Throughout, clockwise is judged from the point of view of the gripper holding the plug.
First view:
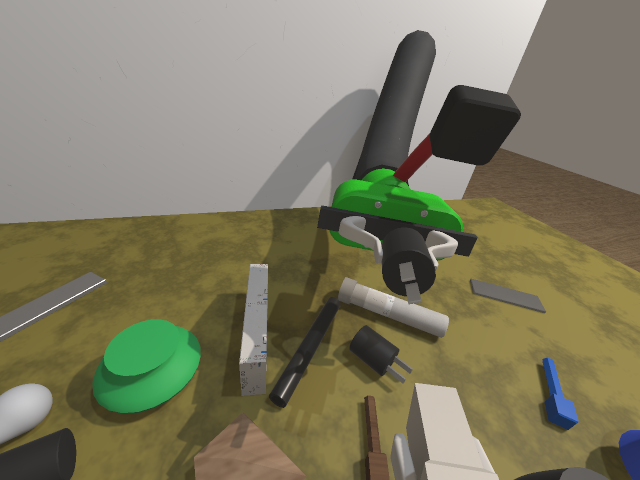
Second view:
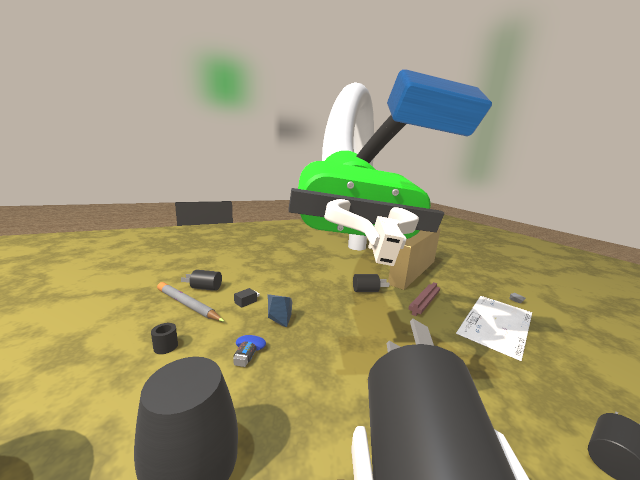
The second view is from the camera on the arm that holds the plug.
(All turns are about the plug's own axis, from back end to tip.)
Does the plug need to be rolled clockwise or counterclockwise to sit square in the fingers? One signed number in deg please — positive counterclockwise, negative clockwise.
30
